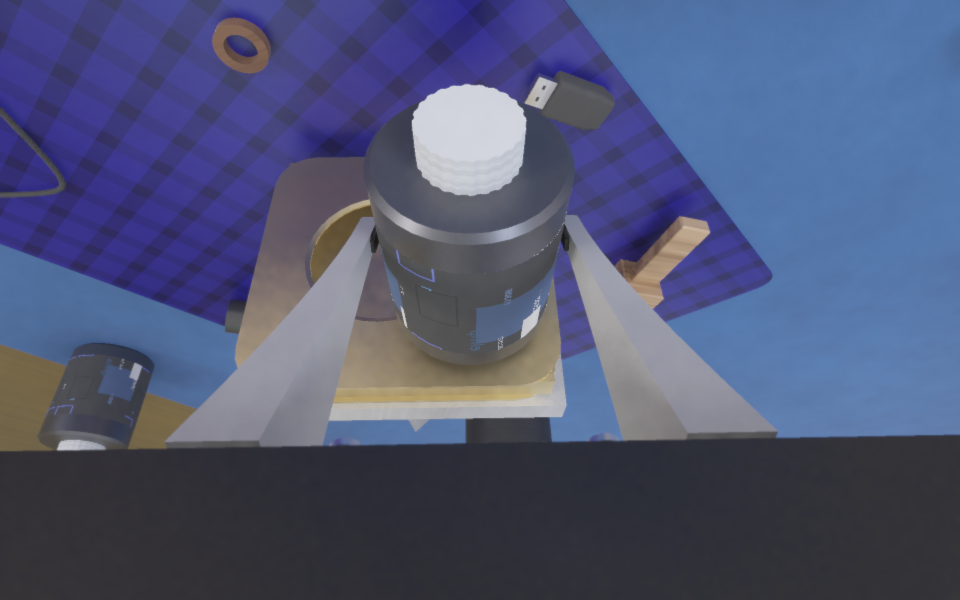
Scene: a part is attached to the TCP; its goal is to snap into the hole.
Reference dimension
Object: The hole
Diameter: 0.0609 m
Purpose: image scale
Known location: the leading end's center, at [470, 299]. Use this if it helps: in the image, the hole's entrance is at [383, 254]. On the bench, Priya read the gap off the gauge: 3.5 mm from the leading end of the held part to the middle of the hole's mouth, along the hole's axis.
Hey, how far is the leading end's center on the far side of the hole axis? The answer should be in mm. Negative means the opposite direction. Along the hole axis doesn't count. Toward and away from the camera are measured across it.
-30
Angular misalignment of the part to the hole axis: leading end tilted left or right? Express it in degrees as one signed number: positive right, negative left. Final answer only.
0.0
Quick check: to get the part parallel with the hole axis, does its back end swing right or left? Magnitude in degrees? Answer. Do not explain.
0.0°
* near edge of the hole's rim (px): [388, 316]
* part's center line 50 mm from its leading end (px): [469, 214]
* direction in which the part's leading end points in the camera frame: [-0.01, 0.53, 0.85]
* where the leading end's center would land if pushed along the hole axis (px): [470, 303]
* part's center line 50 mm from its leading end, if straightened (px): [469, 214]
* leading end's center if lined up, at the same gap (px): [382, 249]
